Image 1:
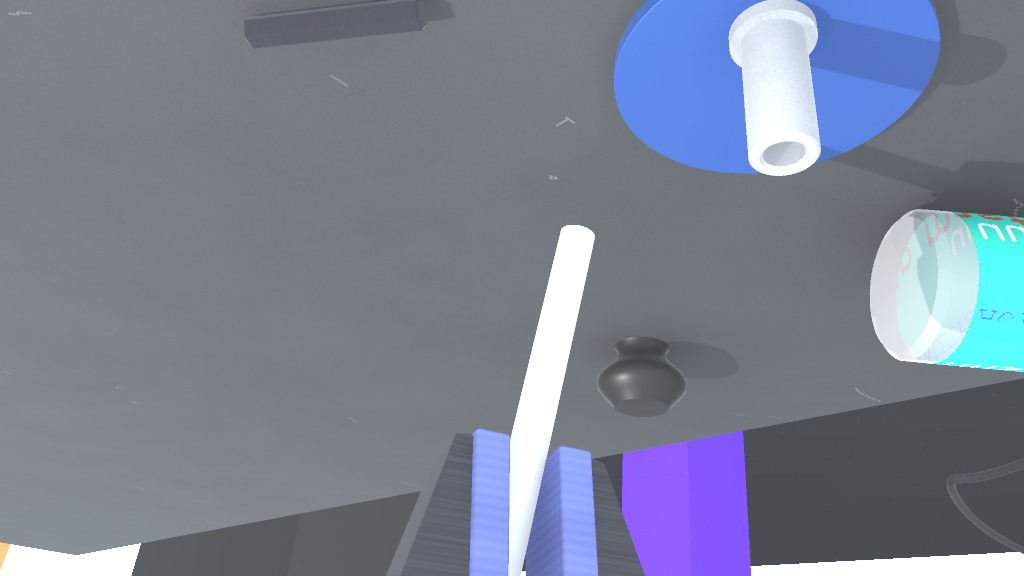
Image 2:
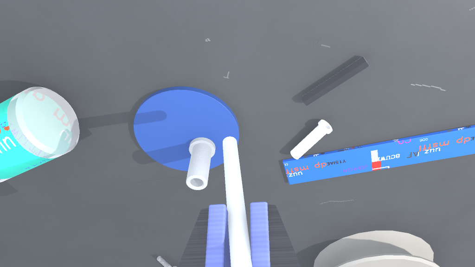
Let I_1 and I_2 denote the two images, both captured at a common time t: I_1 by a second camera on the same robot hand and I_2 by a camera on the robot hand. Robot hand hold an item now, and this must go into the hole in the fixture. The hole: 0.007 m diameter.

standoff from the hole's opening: 5.4 mm
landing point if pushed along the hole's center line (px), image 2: (230, 135)
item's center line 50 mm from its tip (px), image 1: (519, 488)
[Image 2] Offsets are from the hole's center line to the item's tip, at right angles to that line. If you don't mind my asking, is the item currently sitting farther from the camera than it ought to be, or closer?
closer
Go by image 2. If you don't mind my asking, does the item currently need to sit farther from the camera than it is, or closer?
farther
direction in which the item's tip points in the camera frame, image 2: [-0.07, -0.55, 0.83]
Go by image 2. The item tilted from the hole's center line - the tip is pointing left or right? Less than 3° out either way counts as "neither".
left
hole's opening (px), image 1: (784, 156)
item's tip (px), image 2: (229, 142)
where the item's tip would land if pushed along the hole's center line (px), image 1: (579, 211)
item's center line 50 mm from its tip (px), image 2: (237, 223)
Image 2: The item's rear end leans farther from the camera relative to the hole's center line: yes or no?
no
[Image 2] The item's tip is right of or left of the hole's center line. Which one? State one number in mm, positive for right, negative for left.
13.9
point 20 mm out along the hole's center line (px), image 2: (191, 213)
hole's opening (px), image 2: (196, 183)
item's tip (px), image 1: (577, 234)
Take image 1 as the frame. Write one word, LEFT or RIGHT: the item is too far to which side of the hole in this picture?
LEFT
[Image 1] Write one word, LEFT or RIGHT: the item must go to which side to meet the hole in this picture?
RIGHT
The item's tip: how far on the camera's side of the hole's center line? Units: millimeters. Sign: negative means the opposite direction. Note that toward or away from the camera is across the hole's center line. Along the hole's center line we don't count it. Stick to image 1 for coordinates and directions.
-14.2
